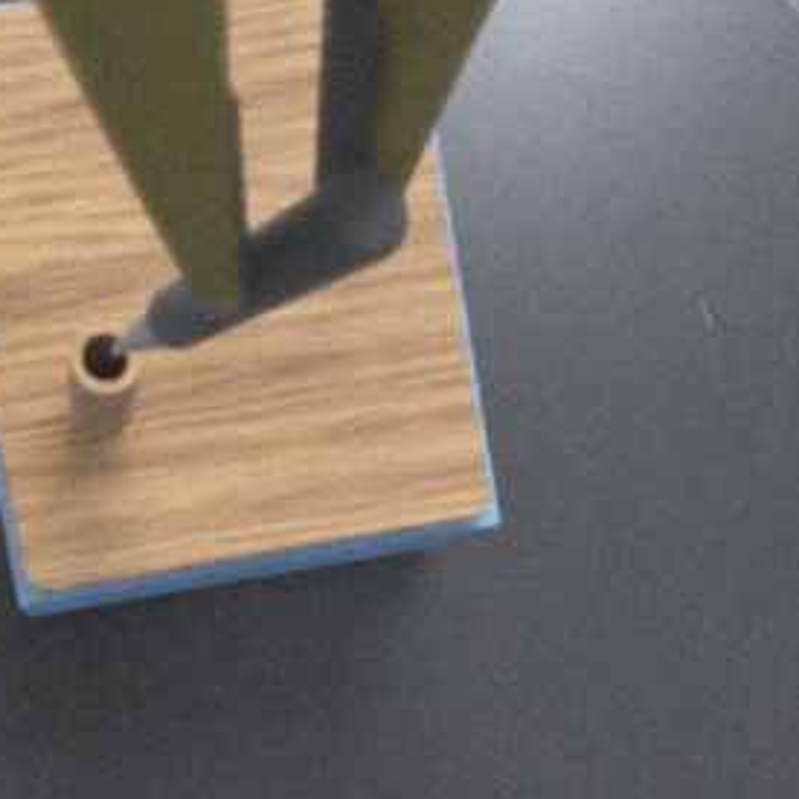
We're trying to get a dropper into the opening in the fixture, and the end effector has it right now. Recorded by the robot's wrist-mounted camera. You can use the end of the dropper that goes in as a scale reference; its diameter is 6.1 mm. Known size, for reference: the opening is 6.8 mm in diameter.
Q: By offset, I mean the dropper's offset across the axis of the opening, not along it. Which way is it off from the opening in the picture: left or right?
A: Right
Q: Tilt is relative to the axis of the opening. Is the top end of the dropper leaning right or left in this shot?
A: Right.
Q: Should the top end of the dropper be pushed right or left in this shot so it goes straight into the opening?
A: Left.
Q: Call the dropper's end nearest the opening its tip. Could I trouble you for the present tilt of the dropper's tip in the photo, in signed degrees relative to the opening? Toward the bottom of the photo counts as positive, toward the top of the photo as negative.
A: -5°
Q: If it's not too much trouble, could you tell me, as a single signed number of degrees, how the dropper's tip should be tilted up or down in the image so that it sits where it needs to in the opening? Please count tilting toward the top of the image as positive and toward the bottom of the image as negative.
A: -5°
